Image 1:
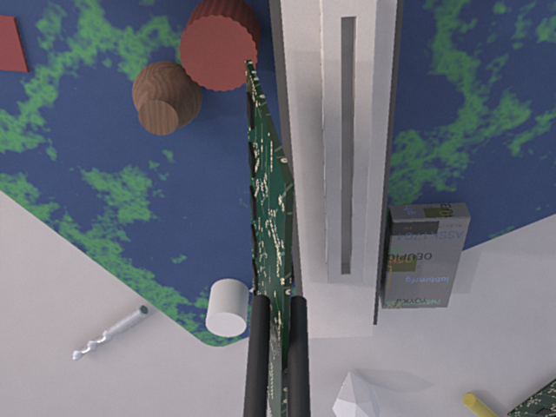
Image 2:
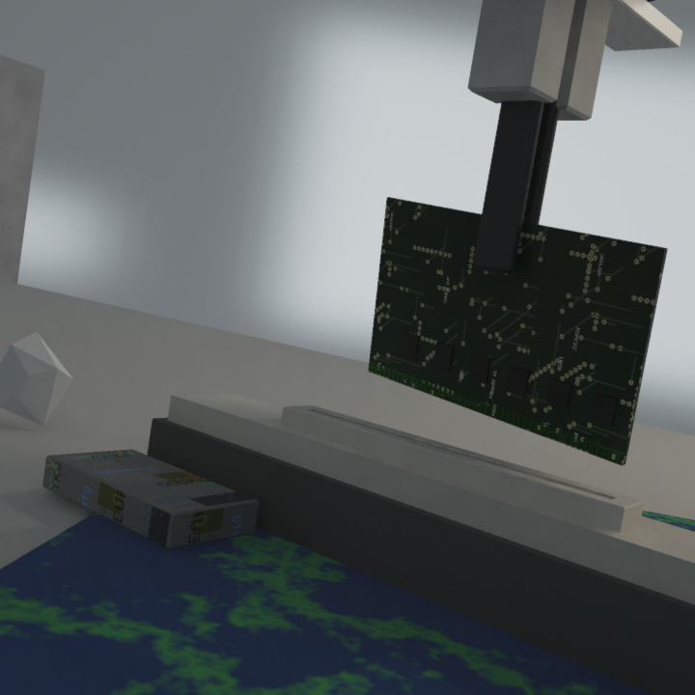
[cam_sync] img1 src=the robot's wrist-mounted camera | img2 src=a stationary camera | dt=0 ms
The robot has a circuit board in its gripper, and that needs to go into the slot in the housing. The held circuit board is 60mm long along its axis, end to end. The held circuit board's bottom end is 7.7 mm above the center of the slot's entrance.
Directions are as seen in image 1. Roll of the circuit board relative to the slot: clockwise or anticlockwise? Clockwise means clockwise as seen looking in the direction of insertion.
clockwise

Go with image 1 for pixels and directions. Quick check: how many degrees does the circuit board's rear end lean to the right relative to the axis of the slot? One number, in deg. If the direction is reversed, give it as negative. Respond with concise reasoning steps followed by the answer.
Leading end at (252, 207)
50 mm back along its center line: (277, 328)
If it were straight, that would be at (240, 340)
The difference has a component of 38.2 px to the right
At about 4.17 px/mm, that's 38.2 / 4.17 = 9.2 mm
Its rear end leans asin(9.2 / 50) = 11° that way, so its leading end points to the left
=> 11

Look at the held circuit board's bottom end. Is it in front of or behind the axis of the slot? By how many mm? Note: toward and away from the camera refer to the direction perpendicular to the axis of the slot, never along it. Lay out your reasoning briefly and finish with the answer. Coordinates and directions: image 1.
Image 1: leading end at (252, 207), slot at (347, 172)
Image 2: leading end at (481, 413), slot at (443, 448)
Let g be the gap along the axis, d the offset away from image 1's camera, and s the offset to the right in image 1
s ≈ -30.5 mm
In image 1 it looks 6.2 mm out along the axis: 0.6 g + 0.79 d + 0.13 s = 6.2
In image 2 it looks 12.9 mm out along the axis: 0.98 g + 0.09 d - 0.15 s = 12.9
Solving: g = 7.9 mm, d = 6.9 mm
=> 6.9 mm behind

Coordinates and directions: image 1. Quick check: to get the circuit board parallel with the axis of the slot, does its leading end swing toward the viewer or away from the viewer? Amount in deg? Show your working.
If it were straight, the circuit board would be seen about 40° from end-on
It's seen about 36° from end-on
Its rear end leans 40 - 36 = 4° toward the viewer, so its leading end points away from the viewer
=> 4° toward
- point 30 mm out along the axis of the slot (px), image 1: (357, 237)
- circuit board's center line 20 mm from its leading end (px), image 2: (490, 351)
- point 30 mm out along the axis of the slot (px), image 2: (462, 342)
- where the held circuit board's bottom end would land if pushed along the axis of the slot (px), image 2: (477, 437)
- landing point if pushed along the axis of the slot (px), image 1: (254, 192)

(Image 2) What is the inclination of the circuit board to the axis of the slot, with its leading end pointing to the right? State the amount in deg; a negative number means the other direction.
2

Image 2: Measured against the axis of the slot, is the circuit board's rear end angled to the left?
yes
